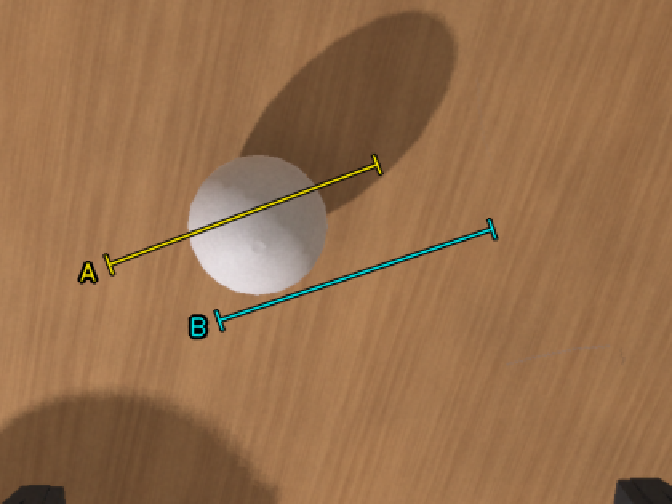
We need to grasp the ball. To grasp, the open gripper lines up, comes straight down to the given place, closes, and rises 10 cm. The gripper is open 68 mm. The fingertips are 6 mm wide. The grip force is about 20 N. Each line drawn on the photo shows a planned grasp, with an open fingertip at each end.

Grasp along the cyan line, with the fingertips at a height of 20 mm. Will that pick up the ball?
No
